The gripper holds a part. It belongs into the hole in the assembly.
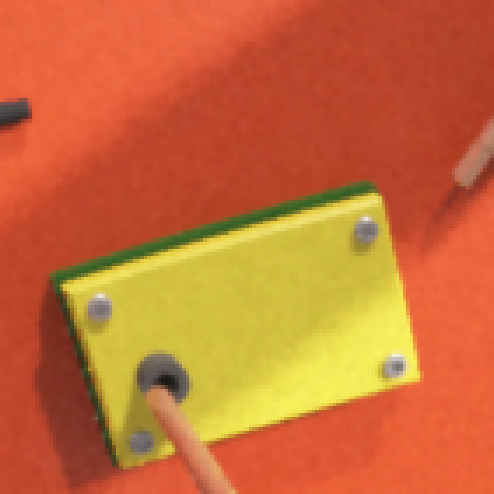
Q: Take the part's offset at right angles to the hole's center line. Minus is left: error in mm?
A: -3.0 mm
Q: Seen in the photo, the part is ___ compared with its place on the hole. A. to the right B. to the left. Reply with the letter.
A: B
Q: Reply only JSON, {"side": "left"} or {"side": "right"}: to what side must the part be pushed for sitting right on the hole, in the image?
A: {"side": "right"}
